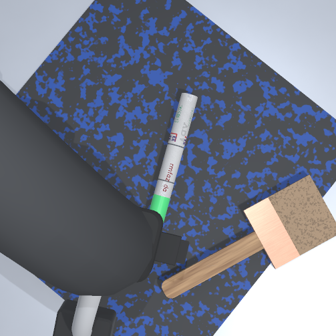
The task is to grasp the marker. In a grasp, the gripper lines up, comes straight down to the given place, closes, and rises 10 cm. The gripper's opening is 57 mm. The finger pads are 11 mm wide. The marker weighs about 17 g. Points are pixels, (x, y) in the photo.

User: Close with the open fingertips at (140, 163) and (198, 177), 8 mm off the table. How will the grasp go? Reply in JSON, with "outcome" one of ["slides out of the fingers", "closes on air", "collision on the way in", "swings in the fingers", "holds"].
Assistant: {"outcome": "holds"}
